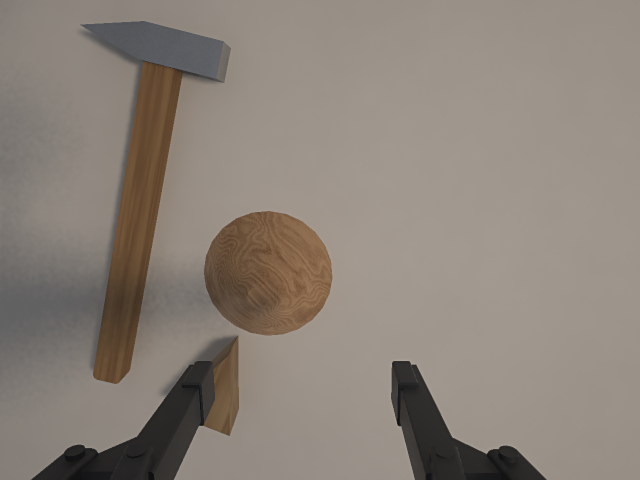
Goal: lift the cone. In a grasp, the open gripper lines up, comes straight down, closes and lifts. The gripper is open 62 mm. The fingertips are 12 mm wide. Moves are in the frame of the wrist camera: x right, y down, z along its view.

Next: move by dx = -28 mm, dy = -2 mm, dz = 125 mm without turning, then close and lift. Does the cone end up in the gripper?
No

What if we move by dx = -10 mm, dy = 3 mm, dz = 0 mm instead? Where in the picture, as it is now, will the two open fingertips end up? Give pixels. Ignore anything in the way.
(186, 390) and (363, 390)

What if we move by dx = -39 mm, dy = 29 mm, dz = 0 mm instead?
(102, 462) and (278, 462)
